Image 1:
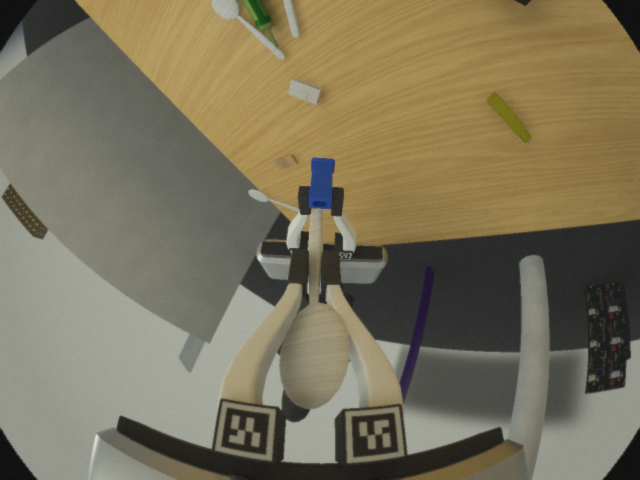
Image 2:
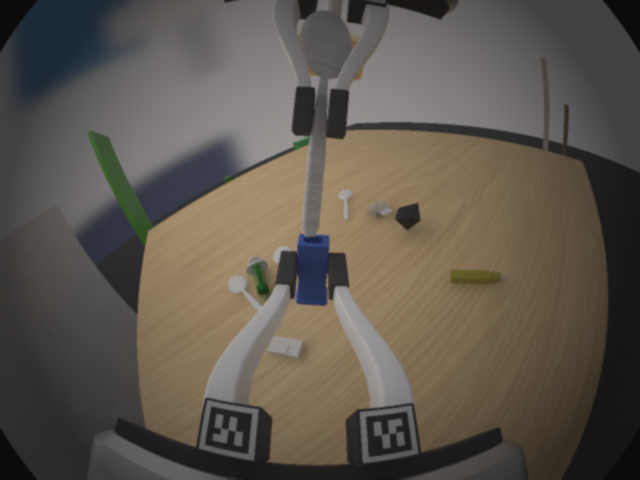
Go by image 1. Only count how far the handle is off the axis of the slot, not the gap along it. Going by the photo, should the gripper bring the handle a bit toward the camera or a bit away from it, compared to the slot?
A bit toward the camera, 2.3 mm.
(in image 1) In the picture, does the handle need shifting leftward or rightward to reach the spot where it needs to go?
It needs shifting rightward.
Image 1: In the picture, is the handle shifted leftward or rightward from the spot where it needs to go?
It's shifted leftward.
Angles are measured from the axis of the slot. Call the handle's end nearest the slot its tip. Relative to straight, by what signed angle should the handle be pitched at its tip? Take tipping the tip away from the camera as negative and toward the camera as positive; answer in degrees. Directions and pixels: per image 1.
+20°
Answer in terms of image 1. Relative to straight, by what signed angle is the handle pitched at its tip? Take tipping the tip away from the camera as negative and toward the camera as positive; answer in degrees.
-20°
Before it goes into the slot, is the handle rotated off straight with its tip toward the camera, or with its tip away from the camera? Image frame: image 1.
It's rotated with its tip away from the camera.
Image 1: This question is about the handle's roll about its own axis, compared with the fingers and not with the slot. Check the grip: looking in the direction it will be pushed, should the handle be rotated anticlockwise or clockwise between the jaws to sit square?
It should be rotated clockwise between the jaws.
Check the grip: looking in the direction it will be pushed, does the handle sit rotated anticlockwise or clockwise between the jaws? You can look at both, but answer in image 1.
It sits rotated anticlockwise between the jaws.
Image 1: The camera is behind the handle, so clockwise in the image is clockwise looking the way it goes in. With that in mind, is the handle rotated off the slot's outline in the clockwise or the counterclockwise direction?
It's rotated off in the counterclockwise direction.
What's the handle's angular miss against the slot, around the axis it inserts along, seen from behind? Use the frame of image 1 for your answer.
29 degrees counterclockwise
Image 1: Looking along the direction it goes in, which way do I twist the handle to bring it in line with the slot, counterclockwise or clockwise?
Twist it 29° clockwise.
